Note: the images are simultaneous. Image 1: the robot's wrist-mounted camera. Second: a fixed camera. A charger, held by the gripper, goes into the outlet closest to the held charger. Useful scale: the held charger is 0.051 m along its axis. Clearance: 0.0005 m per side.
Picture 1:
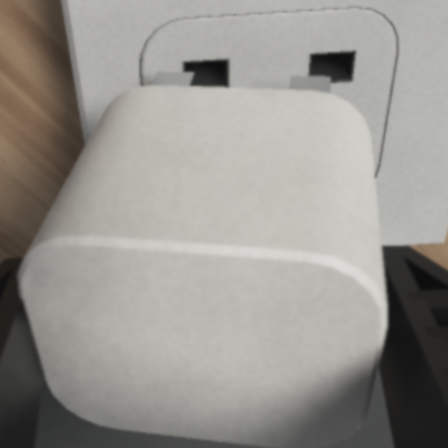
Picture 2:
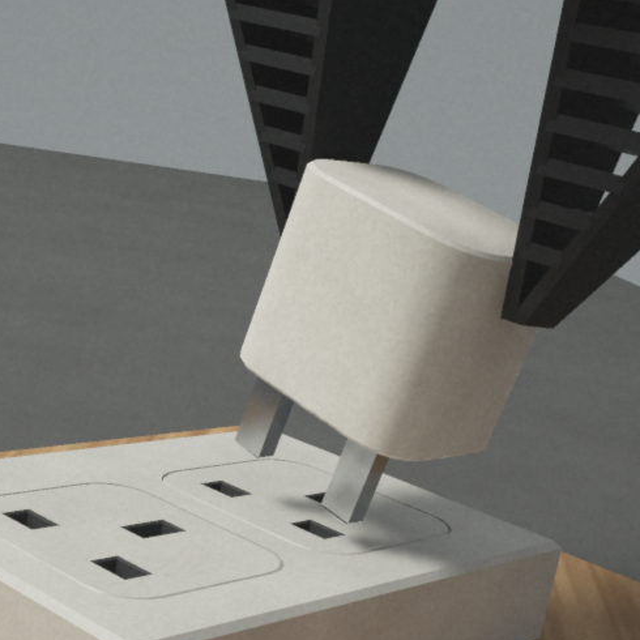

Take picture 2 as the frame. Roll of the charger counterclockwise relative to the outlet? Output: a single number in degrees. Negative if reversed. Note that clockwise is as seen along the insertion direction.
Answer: 0.0

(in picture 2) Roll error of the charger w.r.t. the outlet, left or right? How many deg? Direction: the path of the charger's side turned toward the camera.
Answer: 0.0°
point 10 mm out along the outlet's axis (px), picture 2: (315, 450)
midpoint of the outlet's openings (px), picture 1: (267, 120)

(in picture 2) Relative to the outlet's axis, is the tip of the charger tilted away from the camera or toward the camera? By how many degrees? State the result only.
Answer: away, 7.0°

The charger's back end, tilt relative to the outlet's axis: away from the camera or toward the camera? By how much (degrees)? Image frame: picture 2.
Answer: toward, 7.0°
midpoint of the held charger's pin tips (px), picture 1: (241, 134)
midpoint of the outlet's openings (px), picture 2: (305, 502)
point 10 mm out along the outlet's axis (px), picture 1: (275, 148)

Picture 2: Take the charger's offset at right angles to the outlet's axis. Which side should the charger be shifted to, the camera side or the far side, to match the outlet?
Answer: The far side, 4.4 mm.

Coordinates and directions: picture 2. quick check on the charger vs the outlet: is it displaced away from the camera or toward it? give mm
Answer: toward the camera, 4.4 mm
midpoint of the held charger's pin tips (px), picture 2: (330, 476)
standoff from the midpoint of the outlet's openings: 6.9 mm
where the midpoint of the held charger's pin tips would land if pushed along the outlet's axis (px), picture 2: (323, 513)
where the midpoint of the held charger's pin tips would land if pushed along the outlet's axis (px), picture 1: (237, 116)

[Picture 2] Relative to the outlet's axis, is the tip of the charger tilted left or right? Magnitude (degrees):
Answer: left, 10.1°

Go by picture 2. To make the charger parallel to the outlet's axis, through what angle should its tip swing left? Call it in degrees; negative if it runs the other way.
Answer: -10.1
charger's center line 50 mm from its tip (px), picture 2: (437, 211)

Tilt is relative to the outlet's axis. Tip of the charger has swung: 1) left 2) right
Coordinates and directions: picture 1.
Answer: 2

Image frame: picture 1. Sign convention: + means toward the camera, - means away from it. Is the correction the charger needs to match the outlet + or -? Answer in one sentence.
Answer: The correction is -.
